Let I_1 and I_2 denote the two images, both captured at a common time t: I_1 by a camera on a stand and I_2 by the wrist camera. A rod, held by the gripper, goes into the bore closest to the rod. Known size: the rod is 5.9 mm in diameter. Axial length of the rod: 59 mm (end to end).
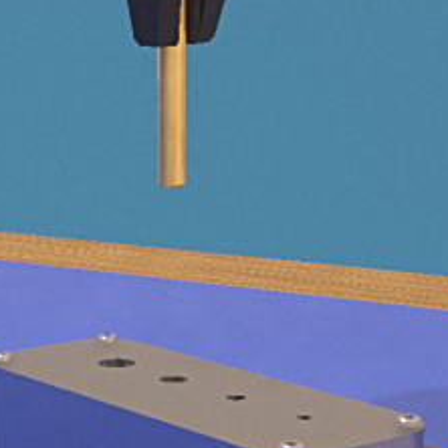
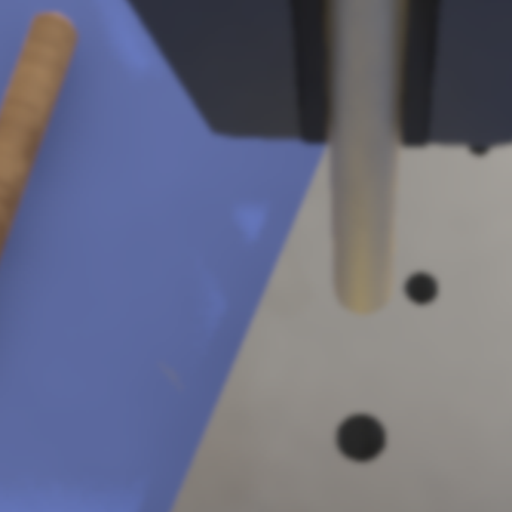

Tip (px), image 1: [171, 186]
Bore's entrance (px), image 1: [173, 379]
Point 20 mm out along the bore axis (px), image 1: [173, 292]
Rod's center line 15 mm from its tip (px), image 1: [171, 118]
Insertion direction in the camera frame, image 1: [0.03, 0.97, 0.24]
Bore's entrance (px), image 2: [361, 437]
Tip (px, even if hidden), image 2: [363, 289]
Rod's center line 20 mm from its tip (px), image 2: [364, 192]
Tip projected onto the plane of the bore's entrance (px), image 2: [362, 439]
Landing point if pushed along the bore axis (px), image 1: [172, 379]
